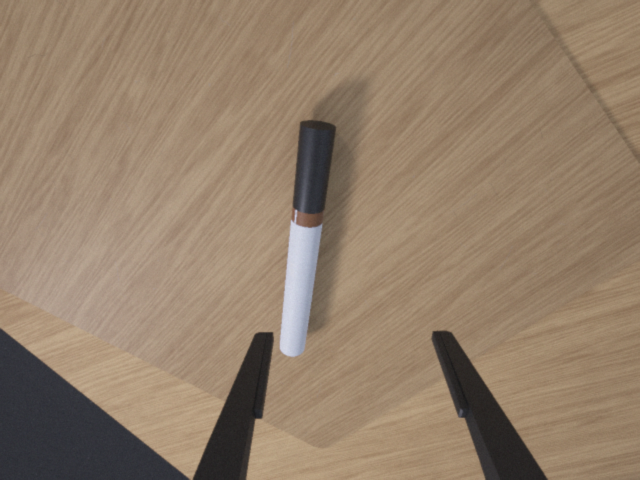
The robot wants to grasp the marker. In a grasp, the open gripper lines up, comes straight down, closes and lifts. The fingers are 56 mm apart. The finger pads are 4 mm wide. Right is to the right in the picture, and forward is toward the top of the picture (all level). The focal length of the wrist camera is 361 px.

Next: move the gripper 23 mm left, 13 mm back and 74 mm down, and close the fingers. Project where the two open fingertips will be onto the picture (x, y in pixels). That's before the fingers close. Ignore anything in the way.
(248, 252) and (350, 251)

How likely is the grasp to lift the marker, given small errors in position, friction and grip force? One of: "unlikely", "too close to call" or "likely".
likely
